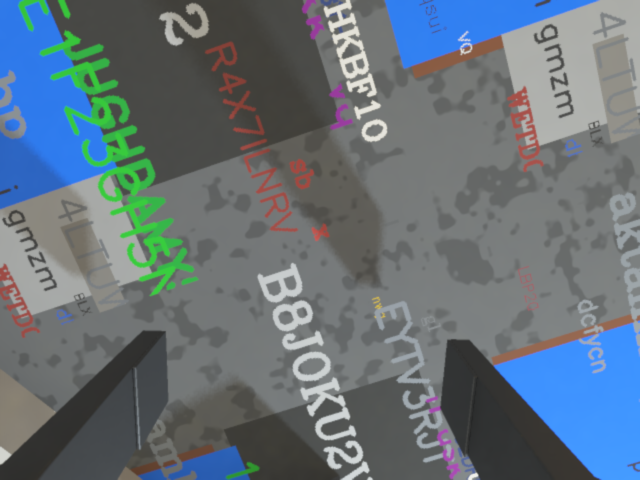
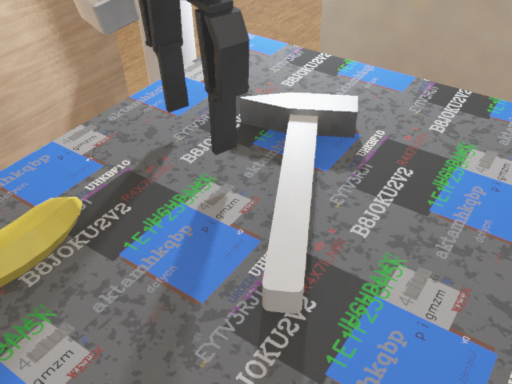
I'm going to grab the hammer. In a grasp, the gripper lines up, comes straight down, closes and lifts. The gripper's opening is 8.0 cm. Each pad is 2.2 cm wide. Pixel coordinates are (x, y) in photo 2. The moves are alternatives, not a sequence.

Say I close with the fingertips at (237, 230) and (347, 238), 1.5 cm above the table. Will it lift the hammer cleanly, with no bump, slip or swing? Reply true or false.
false

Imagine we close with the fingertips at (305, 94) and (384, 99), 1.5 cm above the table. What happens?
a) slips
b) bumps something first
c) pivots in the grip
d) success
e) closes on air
e
